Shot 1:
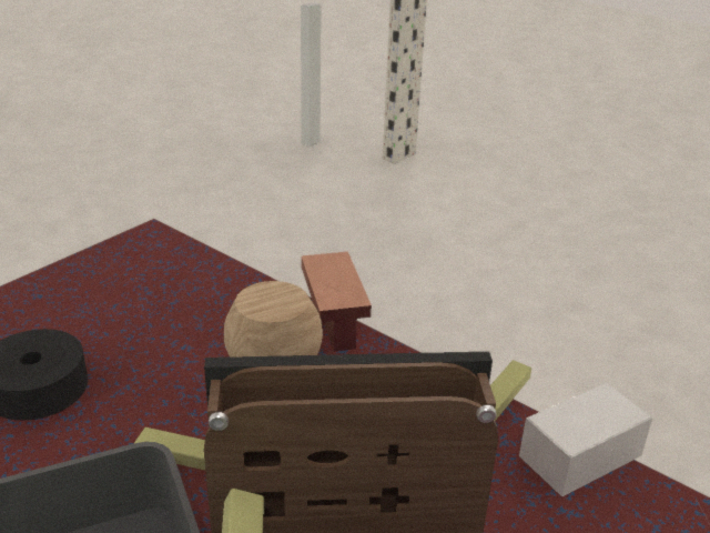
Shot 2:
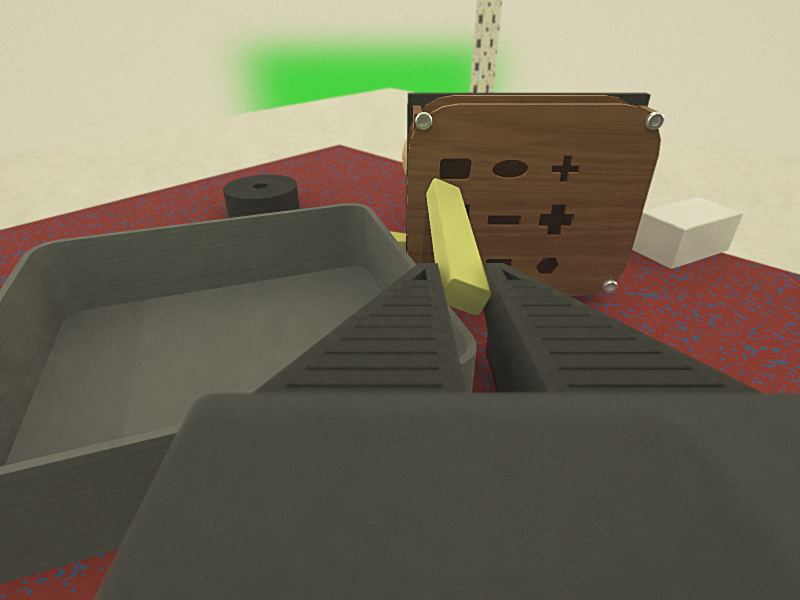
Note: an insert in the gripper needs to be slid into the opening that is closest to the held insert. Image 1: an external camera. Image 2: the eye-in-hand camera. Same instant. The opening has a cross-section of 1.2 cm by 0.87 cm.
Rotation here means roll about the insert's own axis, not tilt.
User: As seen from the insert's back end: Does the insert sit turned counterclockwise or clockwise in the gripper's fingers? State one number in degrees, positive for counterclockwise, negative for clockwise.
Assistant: -23
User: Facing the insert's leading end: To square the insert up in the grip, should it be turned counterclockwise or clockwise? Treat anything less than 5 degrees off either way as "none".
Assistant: clockwise
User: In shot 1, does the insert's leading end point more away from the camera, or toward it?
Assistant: away
